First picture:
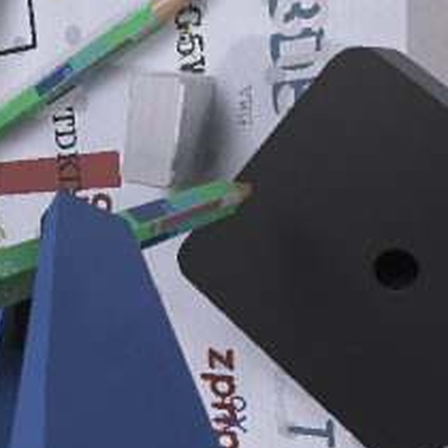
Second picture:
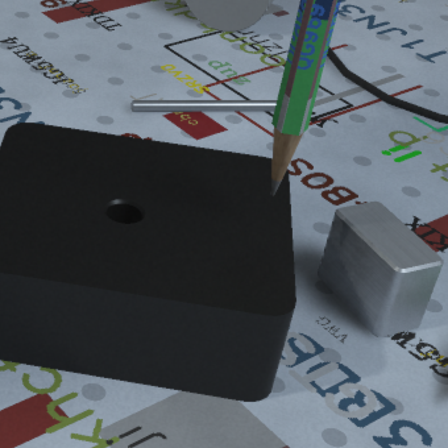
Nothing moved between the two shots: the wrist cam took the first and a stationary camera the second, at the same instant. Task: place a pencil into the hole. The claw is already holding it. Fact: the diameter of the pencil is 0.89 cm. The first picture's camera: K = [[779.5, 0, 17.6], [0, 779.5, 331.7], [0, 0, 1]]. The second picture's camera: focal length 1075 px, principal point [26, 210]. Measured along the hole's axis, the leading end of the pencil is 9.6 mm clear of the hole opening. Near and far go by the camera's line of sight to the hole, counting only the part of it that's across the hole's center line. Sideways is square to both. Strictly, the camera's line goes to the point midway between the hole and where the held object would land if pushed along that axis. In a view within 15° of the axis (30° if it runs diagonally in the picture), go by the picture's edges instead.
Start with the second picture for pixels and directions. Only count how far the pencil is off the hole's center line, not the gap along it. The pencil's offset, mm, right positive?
36 mm

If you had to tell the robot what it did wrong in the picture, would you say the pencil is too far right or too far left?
I'd say it's too far right.
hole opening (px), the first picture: [395, 271]
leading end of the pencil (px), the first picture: [253, 186]
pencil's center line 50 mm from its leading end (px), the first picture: [161, 220]
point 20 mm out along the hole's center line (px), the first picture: [375, 290]
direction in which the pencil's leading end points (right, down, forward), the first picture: [0.58, -0.27, 0.77]
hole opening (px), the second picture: [124, 211]
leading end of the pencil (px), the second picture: [272, 194]
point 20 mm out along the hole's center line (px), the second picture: [134, 146]
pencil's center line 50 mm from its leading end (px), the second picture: [316, 16]
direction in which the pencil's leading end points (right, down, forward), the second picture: [-0.07, 0.81, 0.58]
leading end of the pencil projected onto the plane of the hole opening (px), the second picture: [265, 224]
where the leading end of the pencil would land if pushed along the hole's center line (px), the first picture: [266, 181]

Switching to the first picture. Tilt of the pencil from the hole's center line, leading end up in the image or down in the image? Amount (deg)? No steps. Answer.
0°

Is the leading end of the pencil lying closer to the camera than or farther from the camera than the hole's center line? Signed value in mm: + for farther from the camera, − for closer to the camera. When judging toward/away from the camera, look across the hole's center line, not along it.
14

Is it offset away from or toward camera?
Away
